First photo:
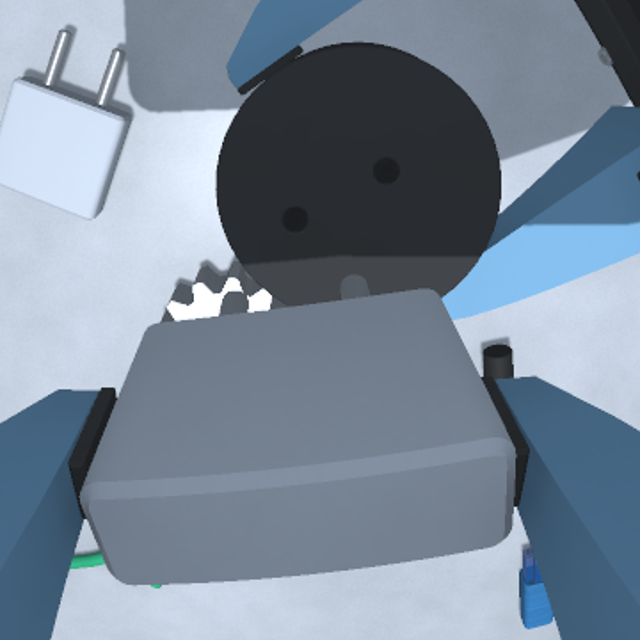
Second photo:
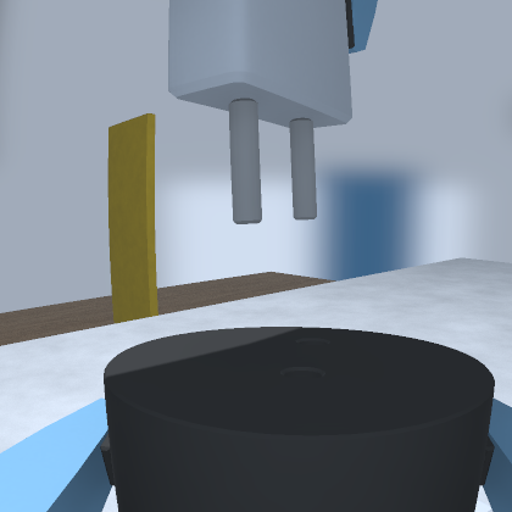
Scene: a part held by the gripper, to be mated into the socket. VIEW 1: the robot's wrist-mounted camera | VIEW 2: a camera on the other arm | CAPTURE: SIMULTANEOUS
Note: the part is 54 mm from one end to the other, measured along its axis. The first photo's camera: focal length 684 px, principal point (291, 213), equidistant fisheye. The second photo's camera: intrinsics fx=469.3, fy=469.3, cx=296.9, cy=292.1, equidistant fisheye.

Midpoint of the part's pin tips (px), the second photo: (279, 221)
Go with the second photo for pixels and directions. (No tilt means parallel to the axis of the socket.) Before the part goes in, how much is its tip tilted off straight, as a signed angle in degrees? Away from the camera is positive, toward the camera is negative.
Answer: +4°
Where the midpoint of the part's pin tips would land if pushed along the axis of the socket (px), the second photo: (277, 337)
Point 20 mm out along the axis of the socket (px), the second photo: (312, 215)
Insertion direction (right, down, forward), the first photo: [0.08, -0.28, 0.96]
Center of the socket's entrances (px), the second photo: (308, 354)
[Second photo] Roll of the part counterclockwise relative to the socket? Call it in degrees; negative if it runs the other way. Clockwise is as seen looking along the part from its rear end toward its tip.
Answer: -22
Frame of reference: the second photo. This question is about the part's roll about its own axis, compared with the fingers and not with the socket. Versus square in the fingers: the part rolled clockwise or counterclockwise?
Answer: Counterclockwise
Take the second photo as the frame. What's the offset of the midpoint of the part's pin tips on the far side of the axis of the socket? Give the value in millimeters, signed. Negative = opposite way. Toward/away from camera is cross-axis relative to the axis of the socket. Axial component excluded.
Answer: 12.0
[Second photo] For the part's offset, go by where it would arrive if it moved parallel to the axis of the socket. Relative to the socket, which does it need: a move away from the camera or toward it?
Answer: toward
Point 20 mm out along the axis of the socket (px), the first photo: (338, 229)
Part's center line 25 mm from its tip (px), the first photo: (296, 373)
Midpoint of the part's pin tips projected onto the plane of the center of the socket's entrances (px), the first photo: (302, 253)
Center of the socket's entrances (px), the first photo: (340, 196)
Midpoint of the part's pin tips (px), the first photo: (294, 293)
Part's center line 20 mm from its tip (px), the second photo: (274, 103)
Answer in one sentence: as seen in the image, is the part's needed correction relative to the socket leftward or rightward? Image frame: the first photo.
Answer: Its needed correction is rightward.
